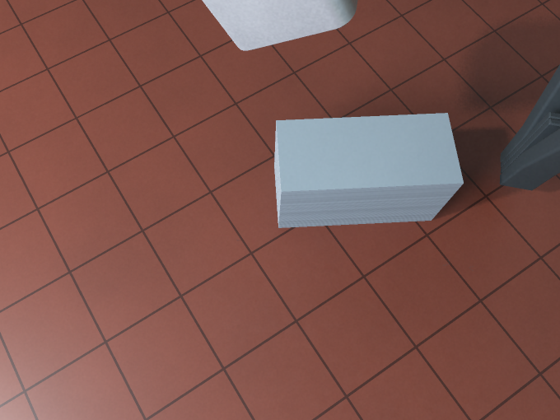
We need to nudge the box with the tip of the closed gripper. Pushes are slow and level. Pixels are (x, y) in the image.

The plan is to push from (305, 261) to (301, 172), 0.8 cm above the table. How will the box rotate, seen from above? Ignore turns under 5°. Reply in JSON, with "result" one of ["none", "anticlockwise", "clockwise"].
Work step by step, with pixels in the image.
In the image, it goes mostly up.
The center of mass is at (358, 173). Projected to the push's height, it's at (354, 184).
The push's line passes left of the center of mass.
Pushing up, left of the center of mass, turns it clockwise.
Answer: {"result": "clockwise"}
